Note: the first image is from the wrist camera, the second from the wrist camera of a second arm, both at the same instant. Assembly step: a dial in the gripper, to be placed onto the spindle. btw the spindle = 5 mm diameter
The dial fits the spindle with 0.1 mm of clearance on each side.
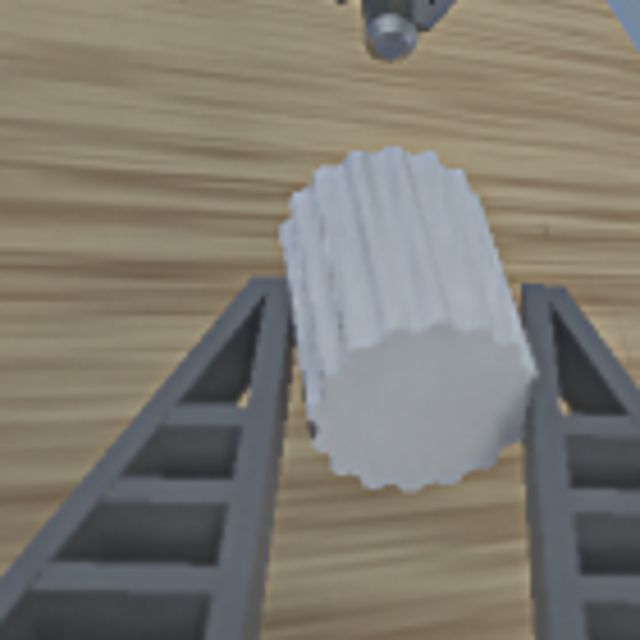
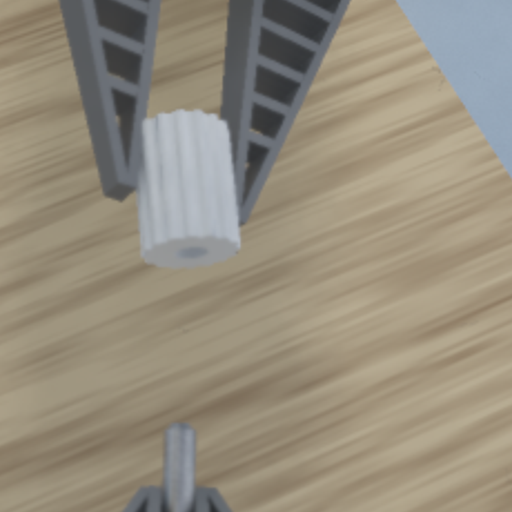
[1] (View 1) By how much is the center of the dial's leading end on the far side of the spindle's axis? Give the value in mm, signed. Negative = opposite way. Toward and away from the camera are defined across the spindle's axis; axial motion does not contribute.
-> 0.8

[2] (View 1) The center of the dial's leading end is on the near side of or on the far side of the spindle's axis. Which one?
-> Far side

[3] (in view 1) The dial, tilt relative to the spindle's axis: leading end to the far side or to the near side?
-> Near side

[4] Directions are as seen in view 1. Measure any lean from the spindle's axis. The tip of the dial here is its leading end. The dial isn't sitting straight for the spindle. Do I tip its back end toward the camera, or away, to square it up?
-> Toward

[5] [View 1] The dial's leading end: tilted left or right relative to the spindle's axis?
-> Left

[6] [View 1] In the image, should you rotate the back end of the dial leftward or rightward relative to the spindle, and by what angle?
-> Leftward, 6°

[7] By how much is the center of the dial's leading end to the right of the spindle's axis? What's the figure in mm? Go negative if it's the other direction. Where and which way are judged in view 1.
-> -1.8

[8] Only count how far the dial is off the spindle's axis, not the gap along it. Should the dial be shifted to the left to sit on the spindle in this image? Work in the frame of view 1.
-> No

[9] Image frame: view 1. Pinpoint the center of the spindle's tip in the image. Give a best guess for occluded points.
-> (390, 45)

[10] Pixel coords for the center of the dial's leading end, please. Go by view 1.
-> (381, 228)

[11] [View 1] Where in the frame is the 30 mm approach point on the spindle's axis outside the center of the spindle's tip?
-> (406, 240)

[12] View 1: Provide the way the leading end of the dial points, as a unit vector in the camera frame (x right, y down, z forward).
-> [-0.19, -0.56, 0.80]

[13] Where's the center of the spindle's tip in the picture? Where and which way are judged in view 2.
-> (180, 423)

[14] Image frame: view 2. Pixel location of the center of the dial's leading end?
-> (191, 253)

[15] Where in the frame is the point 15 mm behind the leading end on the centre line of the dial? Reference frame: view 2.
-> (182, 162)

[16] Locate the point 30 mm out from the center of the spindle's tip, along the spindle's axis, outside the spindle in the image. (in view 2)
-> (185, 231)

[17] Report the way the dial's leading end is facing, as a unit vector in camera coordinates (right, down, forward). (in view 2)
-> [0.09, 0.99, -0.12]

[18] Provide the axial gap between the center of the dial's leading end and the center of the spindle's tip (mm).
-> 27.2 mm

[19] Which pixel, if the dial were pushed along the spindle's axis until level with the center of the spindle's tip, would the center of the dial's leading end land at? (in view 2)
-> (187, 425)

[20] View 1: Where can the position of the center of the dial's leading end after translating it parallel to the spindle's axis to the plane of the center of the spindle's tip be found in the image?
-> (371, 54)
